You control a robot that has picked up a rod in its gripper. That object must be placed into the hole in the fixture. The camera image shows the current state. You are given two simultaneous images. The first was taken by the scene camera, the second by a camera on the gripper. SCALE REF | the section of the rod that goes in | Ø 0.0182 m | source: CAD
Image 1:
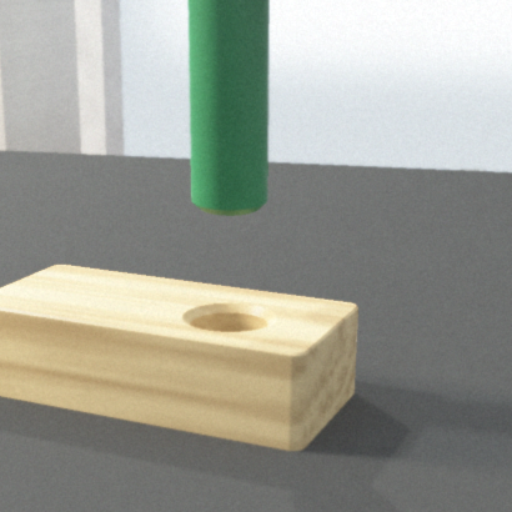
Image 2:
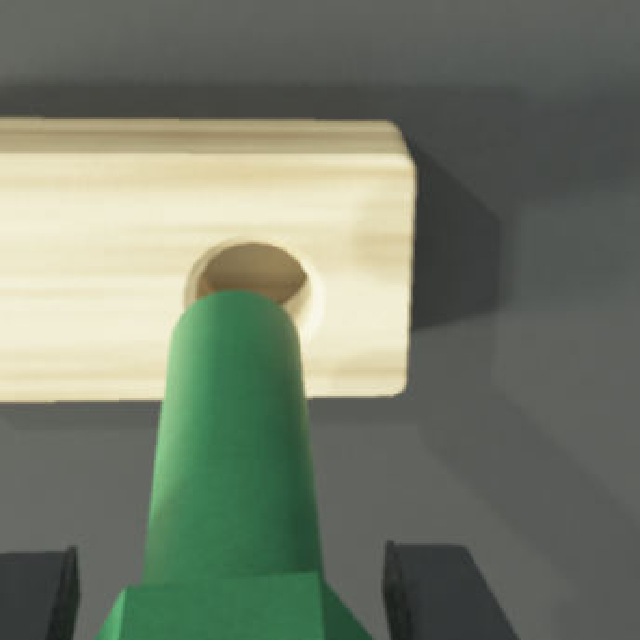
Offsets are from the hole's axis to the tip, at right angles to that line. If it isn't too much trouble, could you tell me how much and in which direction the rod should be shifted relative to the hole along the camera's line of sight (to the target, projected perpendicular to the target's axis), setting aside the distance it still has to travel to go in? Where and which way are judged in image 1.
5.0 mm toward the camera
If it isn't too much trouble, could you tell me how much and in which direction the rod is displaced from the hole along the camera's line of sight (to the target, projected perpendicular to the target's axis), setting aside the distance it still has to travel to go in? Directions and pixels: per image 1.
5.0 mm away from the camera
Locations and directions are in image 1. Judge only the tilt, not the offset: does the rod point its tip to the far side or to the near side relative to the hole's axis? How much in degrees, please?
Far side, 5°
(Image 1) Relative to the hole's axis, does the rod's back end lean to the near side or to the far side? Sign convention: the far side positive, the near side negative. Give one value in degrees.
-5
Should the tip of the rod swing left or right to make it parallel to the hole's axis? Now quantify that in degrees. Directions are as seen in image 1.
Left, 1°
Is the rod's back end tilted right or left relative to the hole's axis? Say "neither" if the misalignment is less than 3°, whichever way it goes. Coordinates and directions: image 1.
neither
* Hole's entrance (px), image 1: (229, 317)
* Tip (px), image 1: (229, 206)
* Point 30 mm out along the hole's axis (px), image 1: (230, 194)
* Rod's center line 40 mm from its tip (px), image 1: (229, 32)
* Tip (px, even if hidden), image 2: (235, 342)
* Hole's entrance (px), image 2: (254, 301)
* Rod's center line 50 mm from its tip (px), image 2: (234, 582)
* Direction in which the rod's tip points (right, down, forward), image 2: [-0.10, -0.46, 0.88]
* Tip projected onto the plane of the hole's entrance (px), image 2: (240, 276)
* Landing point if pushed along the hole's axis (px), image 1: (229, 310)
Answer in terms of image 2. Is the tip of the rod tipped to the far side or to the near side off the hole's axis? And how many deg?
Near side, 4°
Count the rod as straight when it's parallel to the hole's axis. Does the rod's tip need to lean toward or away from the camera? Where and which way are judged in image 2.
It needs to lean away from the camera.
